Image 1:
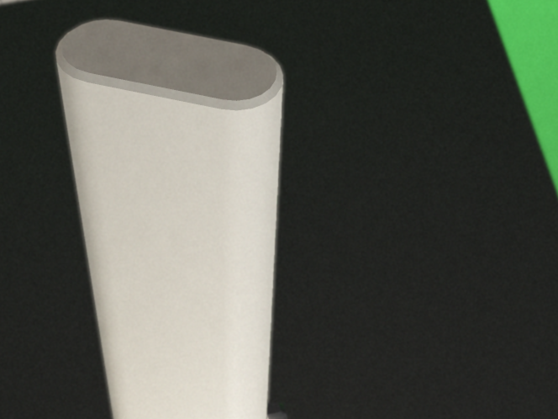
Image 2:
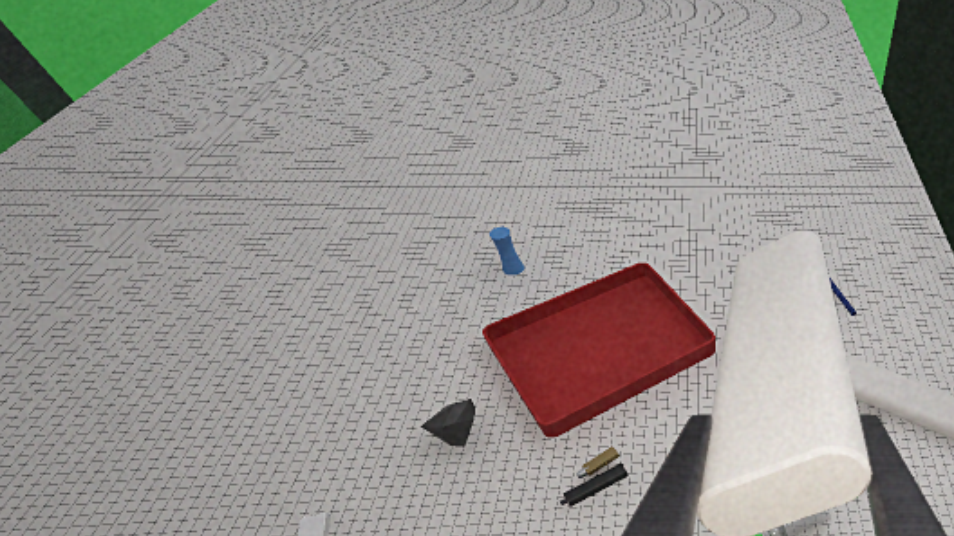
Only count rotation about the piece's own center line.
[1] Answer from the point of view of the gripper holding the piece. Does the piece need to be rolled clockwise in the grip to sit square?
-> yes
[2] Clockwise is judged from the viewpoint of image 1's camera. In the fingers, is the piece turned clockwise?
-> yes
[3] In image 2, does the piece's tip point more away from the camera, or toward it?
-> away
